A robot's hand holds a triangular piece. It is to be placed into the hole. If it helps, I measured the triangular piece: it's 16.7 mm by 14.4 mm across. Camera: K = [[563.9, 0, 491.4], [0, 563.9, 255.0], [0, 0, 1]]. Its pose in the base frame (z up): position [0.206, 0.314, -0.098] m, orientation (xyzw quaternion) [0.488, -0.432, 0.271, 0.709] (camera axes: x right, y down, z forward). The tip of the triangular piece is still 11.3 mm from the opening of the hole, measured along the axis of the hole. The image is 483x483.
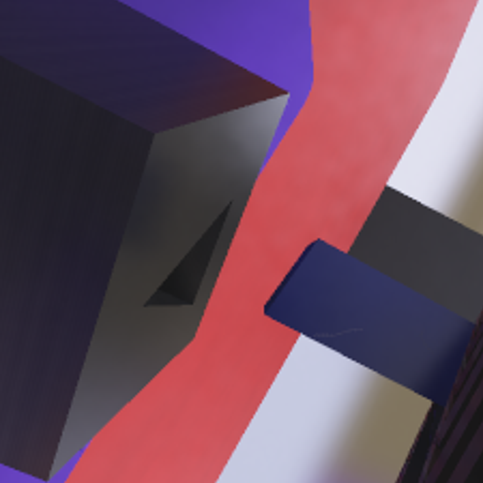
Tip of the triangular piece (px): (282, 286)
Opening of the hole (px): (192, 269)
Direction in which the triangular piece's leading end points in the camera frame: [-0.85, -0.49, -0.17]
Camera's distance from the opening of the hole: 9.2 cm
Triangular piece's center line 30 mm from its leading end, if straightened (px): (449, 367)
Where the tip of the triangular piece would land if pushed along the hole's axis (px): (214, 254)

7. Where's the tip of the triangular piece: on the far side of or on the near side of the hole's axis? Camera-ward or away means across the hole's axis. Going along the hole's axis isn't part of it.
Far side

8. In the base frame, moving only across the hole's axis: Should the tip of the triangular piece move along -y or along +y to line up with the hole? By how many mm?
+y, 6.8 mm

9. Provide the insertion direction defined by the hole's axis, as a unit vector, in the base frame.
[0.00, 0.00, -1.00]

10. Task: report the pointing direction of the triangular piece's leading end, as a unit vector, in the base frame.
[0.04, 0.00, -1.00]

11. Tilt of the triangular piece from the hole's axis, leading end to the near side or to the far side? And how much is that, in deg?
Near side, 1°

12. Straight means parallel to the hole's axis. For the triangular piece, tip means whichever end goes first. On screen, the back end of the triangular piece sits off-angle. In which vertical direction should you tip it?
Up

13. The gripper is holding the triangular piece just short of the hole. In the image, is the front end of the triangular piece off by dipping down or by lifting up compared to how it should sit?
up

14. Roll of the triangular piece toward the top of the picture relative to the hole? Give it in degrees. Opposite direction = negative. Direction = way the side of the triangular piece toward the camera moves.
+4

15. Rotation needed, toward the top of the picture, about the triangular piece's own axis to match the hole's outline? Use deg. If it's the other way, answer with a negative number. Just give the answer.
-4

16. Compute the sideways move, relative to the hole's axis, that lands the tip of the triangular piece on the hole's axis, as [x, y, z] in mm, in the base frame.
[0.5, 6.8, 0.0]
